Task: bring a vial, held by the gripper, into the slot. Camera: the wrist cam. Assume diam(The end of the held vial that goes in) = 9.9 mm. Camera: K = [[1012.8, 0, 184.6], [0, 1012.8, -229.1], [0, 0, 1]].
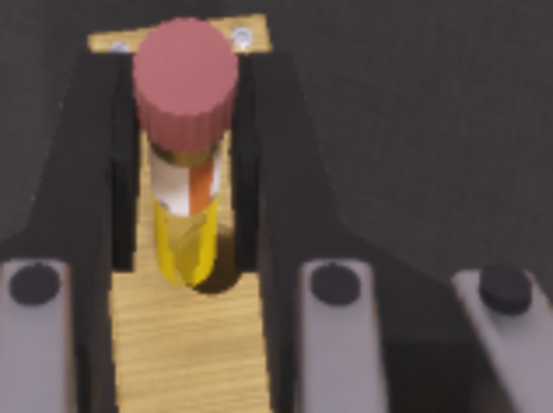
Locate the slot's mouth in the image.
[210, 257]
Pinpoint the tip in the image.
[185, 256]
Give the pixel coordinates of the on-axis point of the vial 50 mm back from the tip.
[185, 137]
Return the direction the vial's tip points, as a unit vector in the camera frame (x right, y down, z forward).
[0.00, 0.67, 0.74]
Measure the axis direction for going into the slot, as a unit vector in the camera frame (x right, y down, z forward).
[0.00, 0.67, 0.74]
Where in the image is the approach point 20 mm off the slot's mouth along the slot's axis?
[213, 217]
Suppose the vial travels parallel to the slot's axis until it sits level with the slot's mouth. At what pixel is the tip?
[185, 259]
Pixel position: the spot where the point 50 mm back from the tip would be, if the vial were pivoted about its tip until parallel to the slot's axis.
[185, 137]
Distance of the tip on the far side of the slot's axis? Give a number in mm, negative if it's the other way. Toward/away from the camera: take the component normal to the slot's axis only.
-0.6
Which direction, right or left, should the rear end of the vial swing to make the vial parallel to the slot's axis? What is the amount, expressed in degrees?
0 deg
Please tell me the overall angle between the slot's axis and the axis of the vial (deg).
0 deg
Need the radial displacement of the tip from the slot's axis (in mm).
4.3 mm
